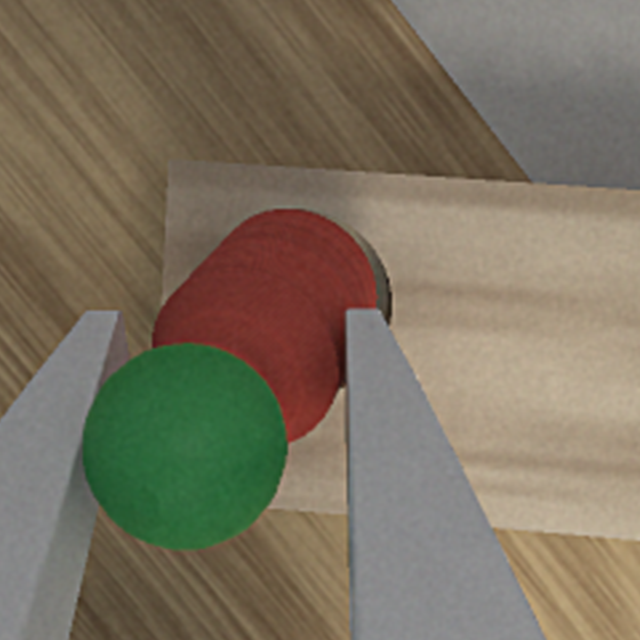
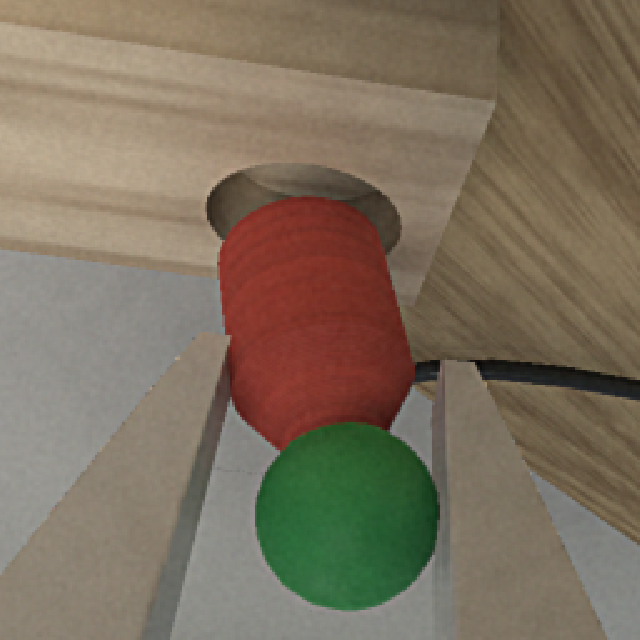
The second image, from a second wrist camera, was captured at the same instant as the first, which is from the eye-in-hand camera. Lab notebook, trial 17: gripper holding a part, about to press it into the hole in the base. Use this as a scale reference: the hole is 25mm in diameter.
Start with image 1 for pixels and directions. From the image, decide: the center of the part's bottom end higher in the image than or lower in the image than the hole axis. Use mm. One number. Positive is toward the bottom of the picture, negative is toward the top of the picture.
-2.8
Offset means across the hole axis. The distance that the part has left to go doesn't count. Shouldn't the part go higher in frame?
No
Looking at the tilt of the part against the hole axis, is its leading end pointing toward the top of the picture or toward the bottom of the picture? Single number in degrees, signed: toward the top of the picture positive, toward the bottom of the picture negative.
16.1
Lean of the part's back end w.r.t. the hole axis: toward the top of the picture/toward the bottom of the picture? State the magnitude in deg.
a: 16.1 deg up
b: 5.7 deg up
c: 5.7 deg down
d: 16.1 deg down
d
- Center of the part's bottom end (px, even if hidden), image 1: (294, 287)
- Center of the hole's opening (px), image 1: (295, 306)
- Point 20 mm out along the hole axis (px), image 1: (287, 329)
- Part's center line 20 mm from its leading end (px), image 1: (246, 357)
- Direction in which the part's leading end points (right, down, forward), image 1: [0.29, -0.42, 0.86]
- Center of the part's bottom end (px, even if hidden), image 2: (300, 259)
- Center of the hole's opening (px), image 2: (304, 222)
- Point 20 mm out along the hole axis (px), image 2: (286, 364)
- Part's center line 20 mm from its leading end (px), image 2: (322, 377)
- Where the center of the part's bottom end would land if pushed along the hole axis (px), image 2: (303, 234)
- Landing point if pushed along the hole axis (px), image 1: (296, 284)
